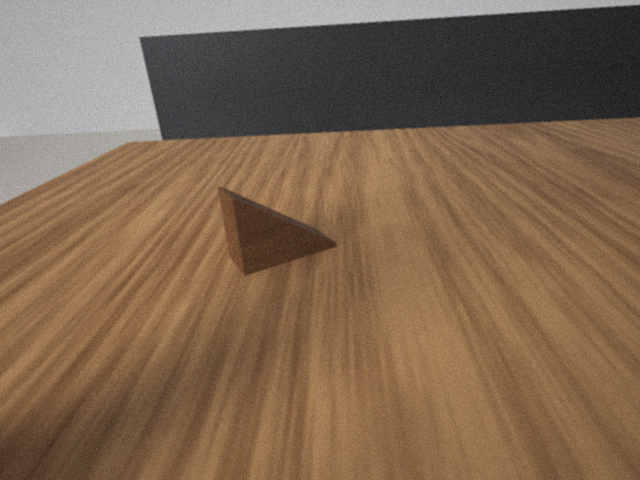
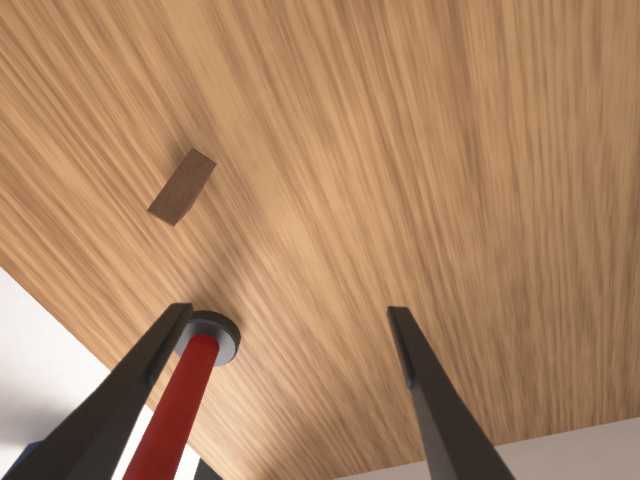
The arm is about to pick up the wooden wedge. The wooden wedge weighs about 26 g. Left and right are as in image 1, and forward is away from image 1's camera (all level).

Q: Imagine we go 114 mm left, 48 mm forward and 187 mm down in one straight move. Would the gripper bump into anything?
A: No.
